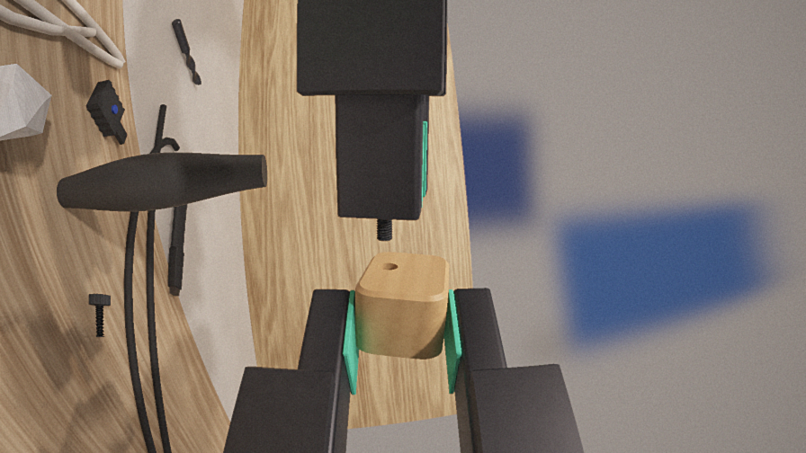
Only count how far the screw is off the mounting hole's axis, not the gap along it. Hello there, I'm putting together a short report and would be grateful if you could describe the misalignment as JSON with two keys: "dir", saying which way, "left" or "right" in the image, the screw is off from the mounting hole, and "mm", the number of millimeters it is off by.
{"dir": "left", "mm": 1}
